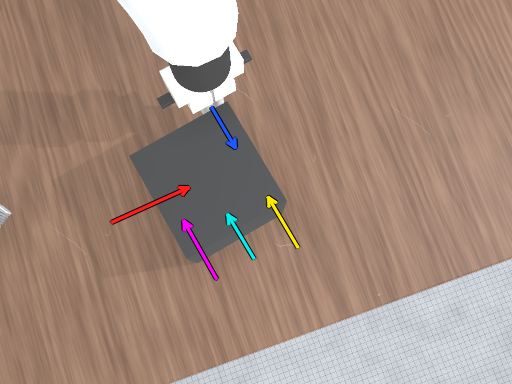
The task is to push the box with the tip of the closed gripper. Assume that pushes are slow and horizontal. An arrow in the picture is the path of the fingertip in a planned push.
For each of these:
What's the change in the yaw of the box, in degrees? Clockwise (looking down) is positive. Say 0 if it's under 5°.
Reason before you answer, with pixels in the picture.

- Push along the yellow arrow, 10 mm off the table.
Center of mass: (211, 187)
Path: (297, 246) to (268, 197)
Looking along the push, its line passes 45 mm right of the center of mass.
Pushing on the right turns it counterclockwise.
Answer: -13
